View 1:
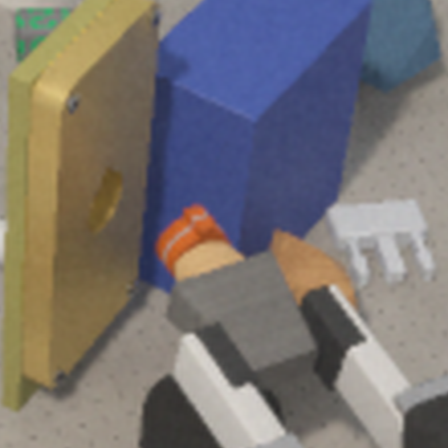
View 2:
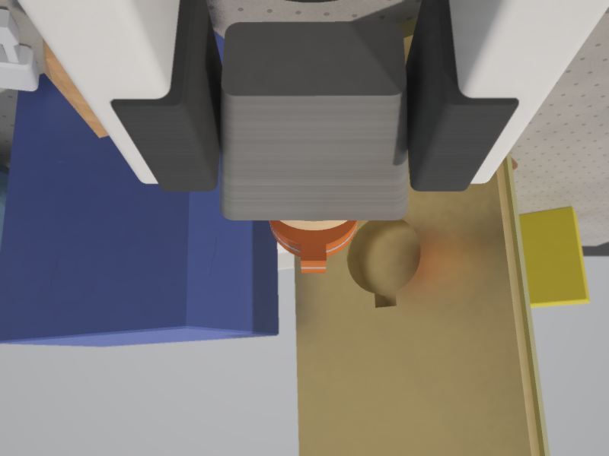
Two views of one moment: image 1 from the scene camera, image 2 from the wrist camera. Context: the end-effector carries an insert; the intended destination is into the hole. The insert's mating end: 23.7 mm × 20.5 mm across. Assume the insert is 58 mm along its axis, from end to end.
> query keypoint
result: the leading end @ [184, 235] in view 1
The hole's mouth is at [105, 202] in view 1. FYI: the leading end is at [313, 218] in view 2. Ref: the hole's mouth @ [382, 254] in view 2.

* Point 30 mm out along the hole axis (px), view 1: [190, 240]
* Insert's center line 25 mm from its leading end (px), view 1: [225, 292]
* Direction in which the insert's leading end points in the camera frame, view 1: [-0.52, -0.75, 0.42]
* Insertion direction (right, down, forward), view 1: [-0.89, -0.41, 0.22]
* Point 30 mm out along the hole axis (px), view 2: [326, 232]
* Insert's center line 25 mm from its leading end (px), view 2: [313, 170]
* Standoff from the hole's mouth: 25 mm
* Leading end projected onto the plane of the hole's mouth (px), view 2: [360, 238]
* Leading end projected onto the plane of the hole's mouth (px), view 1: [114, 204]

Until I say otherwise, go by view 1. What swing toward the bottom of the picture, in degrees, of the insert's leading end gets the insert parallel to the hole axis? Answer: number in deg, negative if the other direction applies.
26

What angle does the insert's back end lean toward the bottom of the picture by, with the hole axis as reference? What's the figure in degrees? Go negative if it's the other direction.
26

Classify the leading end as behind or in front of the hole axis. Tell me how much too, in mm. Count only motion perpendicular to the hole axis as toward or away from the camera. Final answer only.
8 mm behind

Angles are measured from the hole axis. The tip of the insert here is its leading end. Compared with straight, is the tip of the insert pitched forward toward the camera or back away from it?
The tip is pitched back away from the camera.

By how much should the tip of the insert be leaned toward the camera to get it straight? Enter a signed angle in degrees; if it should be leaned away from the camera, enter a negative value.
18°
